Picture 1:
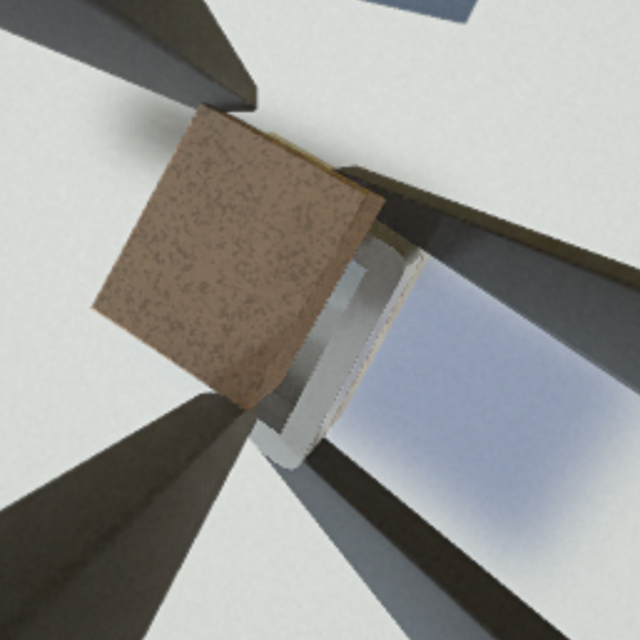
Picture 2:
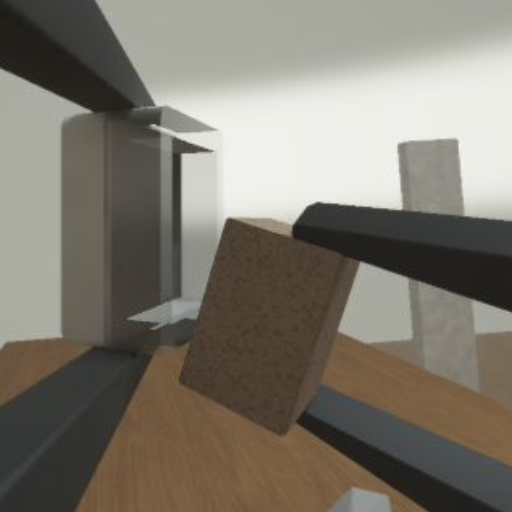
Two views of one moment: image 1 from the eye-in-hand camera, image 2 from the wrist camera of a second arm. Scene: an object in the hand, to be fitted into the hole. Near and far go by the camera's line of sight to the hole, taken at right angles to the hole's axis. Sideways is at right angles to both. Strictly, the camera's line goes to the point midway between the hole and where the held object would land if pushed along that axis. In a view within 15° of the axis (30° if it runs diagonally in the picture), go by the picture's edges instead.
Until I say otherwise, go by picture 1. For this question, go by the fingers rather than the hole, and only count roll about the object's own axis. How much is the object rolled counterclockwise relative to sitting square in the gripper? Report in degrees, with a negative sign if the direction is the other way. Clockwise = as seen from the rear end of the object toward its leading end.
-30

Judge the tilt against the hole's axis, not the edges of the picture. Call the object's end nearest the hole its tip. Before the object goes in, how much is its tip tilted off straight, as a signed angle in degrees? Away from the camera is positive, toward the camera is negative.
+17°

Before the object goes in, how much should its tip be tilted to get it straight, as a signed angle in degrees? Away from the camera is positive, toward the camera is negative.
-17°

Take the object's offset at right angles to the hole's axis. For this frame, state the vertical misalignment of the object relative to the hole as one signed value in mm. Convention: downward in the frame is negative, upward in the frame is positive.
+9.7 mm

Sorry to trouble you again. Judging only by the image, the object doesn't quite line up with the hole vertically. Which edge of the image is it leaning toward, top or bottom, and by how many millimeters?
Top, 9.7 mm

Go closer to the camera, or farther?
Farther.

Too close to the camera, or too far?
Too close.
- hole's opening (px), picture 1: [252, 310]
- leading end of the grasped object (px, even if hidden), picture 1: [261, 249]
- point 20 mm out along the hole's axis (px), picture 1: [206, 340]
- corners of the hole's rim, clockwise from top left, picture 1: [223, 182], [366, 269], [280, 434], [154, 344]
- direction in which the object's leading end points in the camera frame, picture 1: [0.27, 0.04, 0.96]
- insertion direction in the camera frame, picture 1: [0.46, -0.17, 0.87]
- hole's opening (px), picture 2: [197, 228]
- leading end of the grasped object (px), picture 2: [226, 293]
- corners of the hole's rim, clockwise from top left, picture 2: [172, 136], [217, 151], [217, 300], [172, 324]
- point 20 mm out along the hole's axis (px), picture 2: [273, 229]
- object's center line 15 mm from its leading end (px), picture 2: [281, 315]
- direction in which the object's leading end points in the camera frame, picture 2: [-0.82, -0.29, 0.50]
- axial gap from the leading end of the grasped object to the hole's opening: 7.5 mm
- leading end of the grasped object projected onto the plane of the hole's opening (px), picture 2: [199, 291]
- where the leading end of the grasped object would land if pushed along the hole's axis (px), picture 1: [277, 241]

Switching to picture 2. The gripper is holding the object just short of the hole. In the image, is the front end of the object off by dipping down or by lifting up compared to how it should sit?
up
